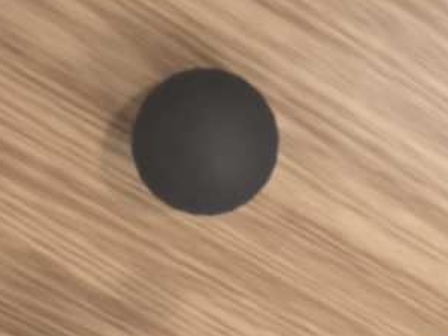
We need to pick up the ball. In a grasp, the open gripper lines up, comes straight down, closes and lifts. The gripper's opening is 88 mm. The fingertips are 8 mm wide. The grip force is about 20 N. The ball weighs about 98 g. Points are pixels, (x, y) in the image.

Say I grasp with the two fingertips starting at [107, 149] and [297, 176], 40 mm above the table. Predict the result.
It's held firmly, and lifts cleanly.
